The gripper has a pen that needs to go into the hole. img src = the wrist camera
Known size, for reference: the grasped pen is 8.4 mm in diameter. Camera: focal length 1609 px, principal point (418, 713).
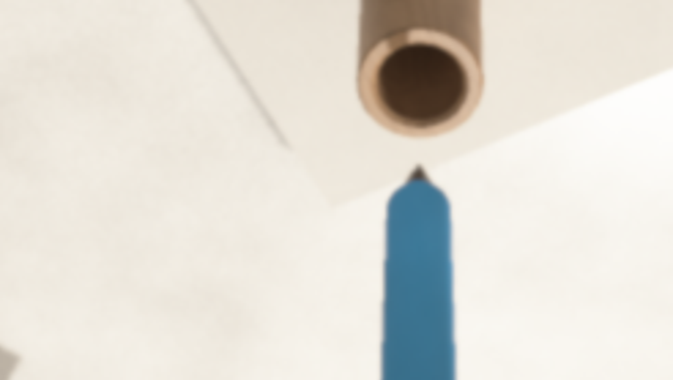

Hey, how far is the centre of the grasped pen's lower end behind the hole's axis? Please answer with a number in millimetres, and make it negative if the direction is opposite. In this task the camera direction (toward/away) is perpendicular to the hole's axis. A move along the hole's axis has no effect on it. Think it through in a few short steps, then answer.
Leading end at (418, 166), hole at (420, 85)
Gap along the axis ≈ 11.5 mm
Pushed straight in, it lands at (418, 112)
Its miss has a component of 27.1 px away from the viewer
Scale that way ≈ 6.43 px/mm
Offset = 27.1 / 6.43 = 4.2 mm
Final answer: 4.2

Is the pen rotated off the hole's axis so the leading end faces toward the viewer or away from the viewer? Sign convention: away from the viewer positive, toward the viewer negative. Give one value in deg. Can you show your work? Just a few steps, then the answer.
Leading end at (418, 166)
30 mm back along its center line: (418, 274)
If it were straight, that would be at (417, 322)
The difference has a component of 43.6 px toward the viewer
At about 6.37 px/mm, that's 43.6 / 6.37 = 6.8 mm
Its back end leans asin(6.8 / 30) = 13° that way, so its leading end points away from the viewer
Final answer: 13

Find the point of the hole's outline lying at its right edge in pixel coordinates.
(464, 85)

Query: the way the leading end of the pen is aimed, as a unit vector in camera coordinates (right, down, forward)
[0.00, -0.68, 0.73]

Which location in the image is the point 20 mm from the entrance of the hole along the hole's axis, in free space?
(419, 181)
